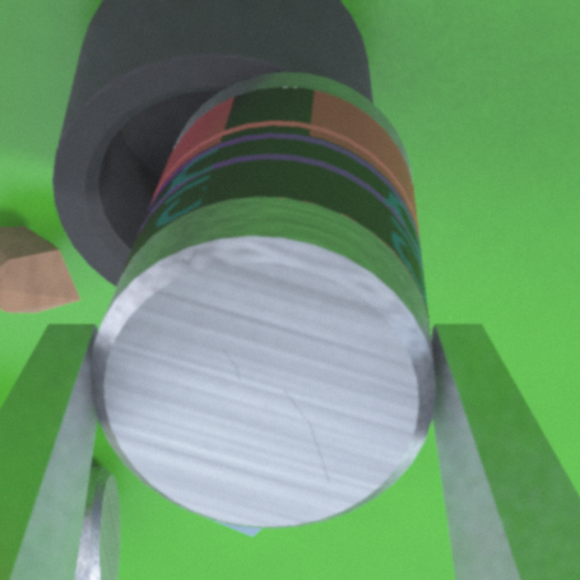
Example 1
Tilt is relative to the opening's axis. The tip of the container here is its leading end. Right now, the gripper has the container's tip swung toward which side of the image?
Right

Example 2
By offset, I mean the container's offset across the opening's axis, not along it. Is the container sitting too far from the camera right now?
No

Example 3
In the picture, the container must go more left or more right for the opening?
More left

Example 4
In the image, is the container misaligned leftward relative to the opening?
No

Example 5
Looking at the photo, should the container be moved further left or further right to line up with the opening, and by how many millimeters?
Further left, 11.9 mm

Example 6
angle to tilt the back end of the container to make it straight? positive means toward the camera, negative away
-15°

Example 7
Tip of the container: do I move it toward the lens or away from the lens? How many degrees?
Toward the lens, 15°

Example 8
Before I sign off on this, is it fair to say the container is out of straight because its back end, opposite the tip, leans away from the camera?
No
